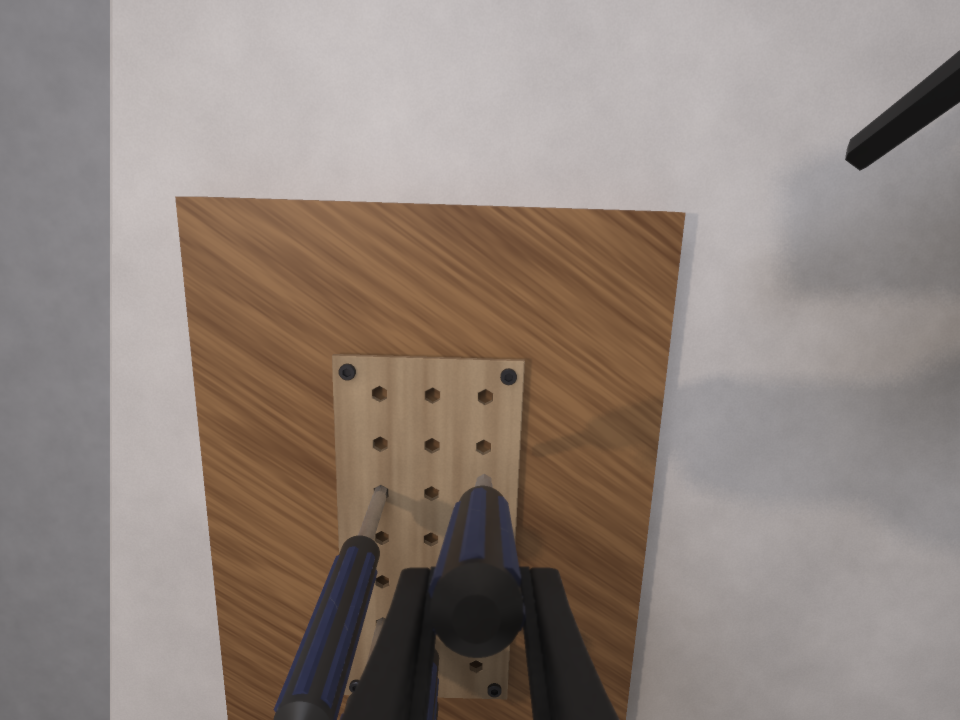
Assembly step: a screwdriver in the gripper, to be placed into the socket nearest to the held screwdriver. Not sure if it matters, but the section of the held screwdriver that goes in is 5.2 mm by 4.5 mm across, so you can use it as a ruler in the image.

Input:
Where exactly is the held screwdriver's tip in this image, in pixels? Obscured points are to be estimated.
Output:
(484, 481)

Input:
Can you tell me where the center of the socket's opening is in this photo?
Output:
(483, 447)

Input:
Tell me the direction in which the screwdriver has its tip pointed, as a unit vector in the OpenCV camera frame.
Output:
[0.02, 0.05, 1.00]

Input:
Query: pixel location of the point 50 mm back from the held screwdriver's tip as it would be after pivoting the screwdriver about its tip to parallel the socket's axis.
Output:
(485, 583)

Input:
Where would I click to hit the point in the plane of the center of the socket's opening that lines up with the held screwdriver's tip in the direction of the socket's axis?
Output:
(483, 439)

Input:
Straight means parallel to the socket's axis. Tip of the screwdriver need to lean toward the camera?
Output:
Yes

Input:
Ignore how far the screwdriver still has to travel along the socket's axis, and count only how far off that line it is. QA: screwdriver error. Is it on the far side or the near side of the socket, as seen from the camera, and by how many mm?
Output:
Near side, 3.0 mm

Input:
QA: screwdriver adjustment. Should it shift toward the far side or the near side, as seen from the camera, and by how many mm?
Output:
Far side, 3.0 mm
